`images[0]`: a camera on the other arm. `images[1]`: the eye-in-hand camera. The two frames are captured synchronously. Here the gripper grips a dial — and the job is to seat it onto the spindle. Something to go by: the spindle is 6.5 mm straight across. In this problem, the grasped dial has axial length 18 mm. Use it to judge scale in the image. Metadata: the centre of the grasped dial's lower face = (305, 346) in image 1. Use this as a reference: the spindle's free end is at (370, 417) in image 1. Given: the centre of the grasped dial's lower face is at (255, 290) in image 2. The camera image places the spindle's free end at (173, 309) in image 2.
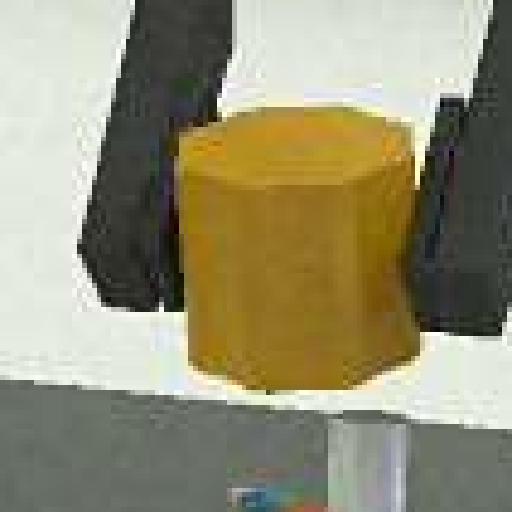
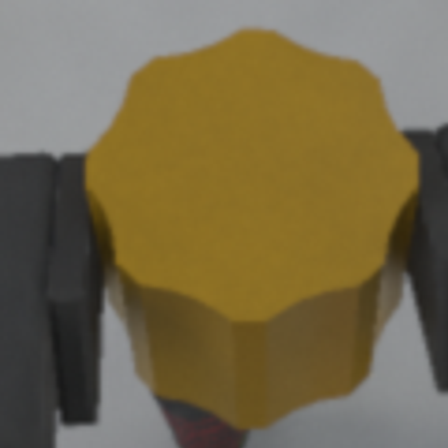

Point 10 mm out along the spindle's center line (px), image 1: (376, 297)
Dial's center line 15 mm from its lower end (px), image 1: (296, 174)
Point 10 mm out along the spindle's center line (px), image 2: (165, 283)
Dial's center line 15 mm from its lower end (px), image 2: (253, 186)
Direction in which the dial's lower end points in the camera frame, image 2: [-0.06, 0.54, 0.84]
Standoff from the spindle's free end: 0.53 cm
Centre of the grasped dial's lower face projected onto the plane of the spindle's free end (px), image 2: (256, 303)
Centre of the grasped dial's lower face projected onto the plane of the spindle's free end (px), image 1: (303, 409)
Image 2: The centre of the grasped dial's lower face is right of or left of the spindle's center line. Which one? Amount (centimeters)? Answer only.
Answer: Right, 0.59 cm
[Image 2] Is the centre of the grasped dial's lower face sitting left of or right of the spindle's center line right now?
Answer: Right
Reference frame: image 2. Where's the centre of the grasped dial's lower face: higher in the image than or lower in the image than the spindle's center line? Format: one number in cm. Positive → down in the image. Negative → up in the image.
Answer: -0.05
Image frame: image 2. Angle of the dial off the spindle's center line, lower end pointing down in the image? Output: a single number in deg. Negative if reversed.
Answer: +15
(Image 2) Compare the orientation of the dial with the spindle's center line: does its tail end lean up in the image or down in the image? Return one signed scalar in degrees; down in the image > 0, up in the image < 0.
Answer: -15
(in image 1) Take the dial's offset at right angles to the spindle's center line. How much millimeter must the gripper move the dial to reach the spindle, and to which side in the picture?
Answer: 5.6 mm to the right
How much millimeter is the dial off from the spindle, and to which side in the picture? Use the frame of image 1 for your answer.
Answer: 5.6 mm to the left
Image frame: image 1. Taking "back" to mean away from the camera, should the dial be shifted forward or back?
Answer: forward
